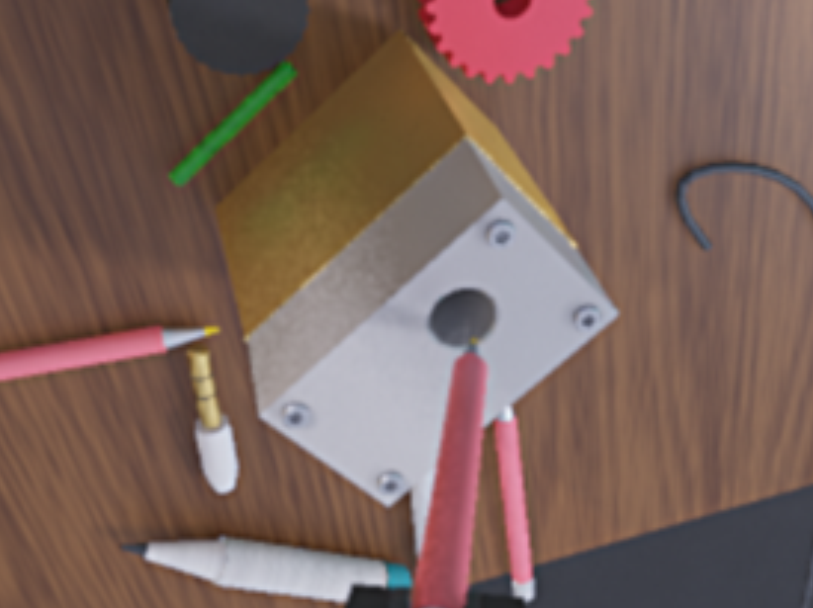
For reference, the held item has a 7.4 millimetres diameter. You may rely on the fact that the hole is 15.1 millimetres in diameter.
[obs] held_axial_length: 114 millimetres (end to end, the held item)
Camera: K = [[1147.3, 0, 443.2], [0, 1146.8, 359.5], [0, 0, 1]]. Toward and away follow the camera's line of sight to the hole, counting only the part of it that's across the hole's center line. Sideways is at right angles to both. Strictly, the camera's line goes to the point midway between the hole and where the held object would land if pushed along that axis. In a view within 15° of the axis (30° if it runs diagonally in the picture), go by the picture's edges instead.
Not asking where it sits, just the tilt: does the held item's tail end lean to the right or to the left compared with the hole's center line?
left

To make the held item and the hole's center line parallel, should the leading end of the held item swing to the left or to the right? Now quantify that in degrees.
12 degrees left

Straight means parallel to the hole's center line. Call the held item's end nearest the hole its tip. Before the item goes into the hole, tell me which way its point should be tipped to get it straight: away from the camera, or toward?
Toward

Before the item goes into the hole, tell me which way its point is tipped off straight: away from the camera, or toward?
Away

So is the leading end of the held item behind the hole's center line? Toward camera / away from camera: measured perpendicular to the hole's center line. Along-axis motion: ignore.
yes

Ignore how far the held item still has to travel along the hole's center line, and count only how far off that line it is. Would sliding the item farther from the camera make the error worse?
Yes

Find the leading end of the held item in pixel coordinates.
(474, 339)

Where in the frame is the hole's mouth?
(463, 319)

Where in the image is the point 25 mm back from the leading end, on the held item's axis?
(467, 387)

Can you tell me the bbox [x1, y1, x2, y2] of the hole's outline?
[429, 289, 496, 348]

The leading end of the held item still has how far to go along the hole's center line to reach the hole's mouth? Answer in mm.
0.3 mm

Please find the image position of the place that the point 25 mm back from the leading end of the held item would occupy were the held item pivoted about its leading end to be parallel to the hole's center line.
(504, 407)

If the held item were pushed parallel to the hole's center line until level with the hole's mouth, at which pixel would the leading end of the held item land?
(473, 339)

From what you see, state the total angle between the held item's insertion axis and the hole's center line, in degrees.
20
